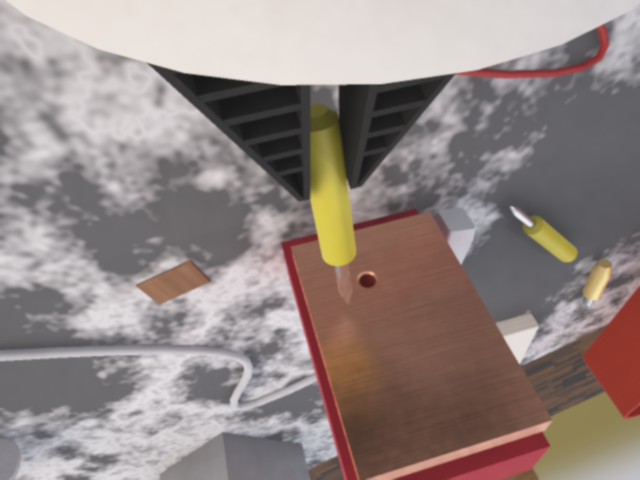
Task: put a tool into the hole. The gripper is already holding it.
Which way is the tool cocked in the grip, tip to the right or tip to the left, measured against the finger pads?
right
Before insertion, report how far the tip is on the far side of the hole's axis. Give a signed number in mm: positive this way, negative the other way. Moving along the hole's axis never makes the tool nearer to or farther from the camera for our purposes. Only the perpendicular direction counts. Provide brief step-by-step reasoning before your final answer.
Tip at (347, 302), hole at (367, 279)
Gap along the axis ≈ 3.4 mm
Pushed straight in, it lands at (348, 309)
Its miss has a component of 28.8 px nearer to the camera
Scale that way ≈ 2.62 px/mm
Offset = 28.8 / 2.62 = 11.0 mm
So: -11.0
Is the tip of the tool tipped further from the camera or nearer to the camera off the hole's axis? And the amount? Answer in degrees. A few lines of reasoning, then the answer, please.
Tip at (347, 302)
50 mm back along its center line: (325, 175)
If it were straight, that would be at (338, 181)
The difference has a component of 7.0 px further from the camera
At about 2.94 px/mm, that's 7.0 / 2.94 = 2.4 mm
Its back end leans asin(2.4 / 50) = 3° that way, so its tip points nearer to the camera
So: nearer, 3 deg
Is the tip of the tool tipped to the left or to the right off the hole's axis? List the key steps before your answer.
Tip at (347, 302)
50 mm back along its center line: (325, 175)
If it were straight, that would be at (338, 181)
The difference has a component of 13.2 px to the left
At about 4.36 px/mm, that's 13.2 / 4.36 = 3.0 mm
Its back end leans asin(3.0 / 50) = 3° that way, so its tip points to the right
So: right
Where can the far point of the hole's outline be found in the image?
(366, 272)
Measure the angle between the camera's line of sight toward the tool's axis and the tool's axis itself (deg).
36 deg
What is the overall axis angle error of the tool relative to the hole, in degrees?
4 deg
